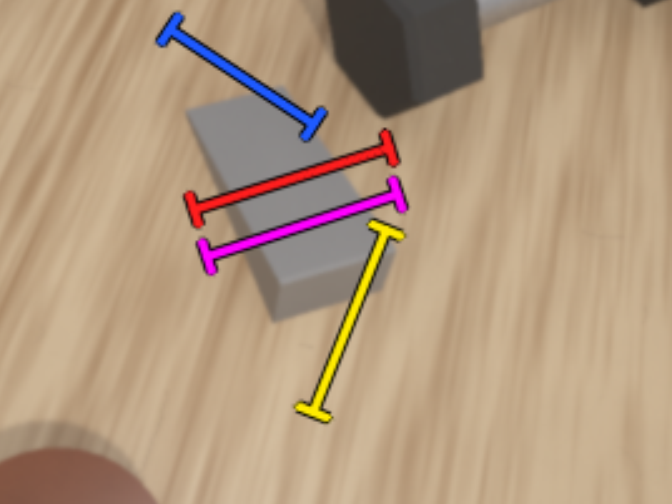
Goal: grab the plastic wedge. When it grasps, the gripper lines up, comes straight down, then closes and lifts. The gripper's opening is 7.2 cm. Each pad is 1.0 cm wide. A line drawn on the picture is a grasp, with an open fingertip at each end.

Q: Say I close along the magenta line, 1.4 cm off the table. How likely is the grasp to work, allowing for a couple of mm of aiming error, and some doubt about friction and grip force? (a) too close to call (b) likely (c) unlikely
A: b
